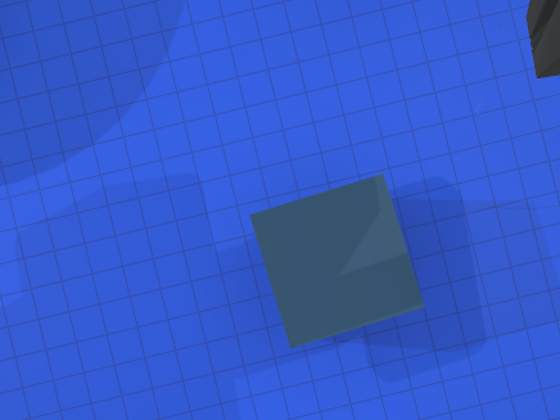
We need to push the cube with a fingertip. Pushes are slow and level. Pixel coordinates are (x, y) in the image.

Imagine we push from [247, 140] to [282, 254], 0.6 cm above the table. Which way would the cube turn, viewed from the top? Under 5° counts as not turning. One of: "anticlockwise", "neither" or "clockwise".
anticlockwise
